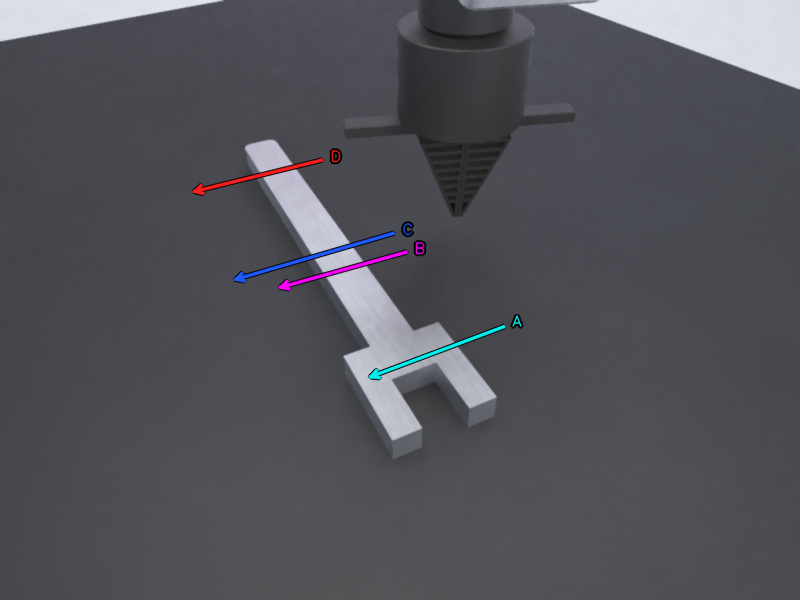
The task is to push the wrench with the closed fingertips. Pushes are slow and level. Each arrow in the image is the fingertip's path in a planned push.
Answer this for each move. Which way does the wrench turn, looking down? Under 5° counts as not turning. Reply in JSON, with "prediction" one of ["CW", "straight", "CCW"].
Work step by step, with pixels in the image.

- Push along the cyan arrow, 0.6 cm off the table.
Center of mass: (337, 265)
Path: (503, 326) to (370, 376)
Looking along the push, its line passes 8.2 cm left of the center of mass.
Pushing on the left turns it clockwise.
Answer: {"prediction": "CW"}
